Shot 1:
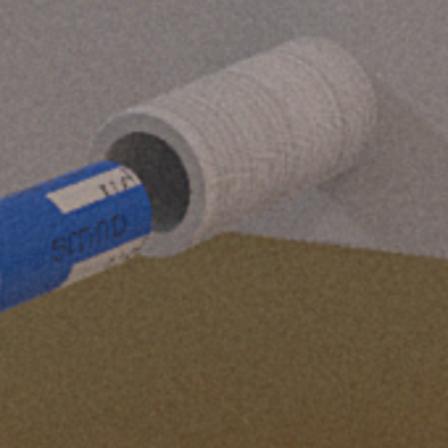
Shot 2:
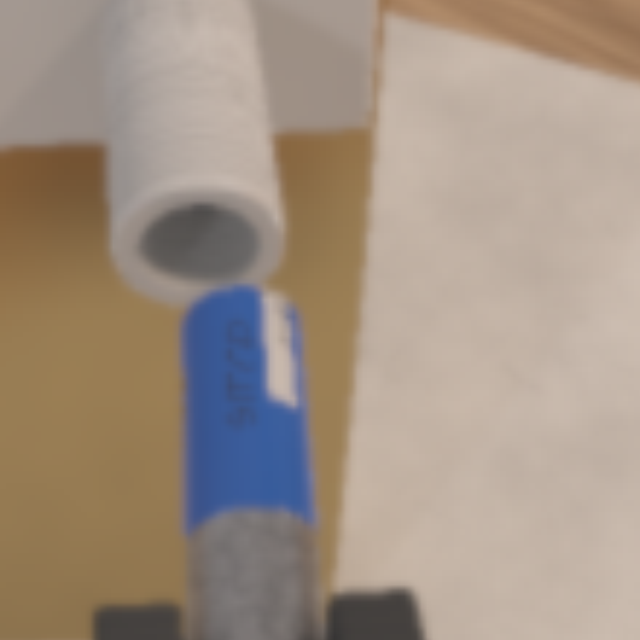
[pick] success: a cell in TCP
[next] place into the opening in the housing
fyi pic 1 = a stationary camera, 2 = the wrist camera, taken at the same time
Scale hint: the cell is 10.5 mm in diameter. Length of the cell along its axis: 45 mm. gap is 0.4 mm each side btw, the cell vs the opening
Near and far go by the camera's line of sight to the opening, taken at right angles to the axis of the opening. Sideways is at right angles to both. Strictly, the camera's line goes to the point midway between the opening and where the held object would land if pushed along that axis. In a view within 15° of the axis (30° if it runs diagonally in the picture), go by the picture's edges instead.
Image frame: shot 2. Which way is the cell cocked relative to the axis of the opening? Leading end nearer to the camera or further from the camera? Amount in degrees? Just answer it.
further, 1.5°
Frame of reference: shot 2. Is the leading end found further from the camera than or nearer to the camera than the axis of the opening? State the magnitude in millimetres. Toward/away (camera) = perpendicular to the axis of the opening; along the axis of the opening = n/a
0.0 mm
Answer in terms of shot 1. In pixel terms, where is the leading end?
(113, 210)
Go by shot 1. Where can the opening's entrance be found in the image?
(145, 184)
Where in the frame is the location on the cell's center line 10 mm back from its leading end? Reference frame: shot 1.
(51, 234)
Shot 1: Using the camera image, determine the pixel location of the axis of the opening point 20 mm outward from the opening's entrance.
(30, 237)
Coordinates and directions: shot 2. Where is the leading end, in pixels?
(240, 324)
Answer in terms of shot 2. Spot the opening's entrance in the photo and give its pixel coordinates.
(199, 249)
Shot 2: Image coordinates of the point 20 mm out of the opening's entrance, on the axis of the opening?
(215, 416)
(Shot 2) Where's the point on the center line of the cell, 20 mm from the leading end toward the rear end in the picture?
(249, 504)
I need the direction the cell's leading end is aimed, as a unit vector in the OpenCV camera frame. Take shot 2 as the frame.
[0.02, -0.71, 0.71]
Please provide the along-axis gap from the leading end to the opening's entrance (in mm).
9.9 mm
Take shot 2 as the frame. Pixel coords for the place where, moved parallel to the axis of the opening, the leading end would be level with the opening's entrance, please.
(231, 245)
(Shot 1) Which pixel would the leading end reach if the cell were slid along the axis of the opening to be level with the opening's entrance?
(169, 184)
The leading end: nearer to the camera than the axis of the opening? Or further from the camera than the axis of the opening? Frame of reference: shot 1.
nearer
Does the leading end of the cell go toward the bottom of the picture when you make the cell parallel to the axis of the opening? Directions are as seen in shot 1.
no
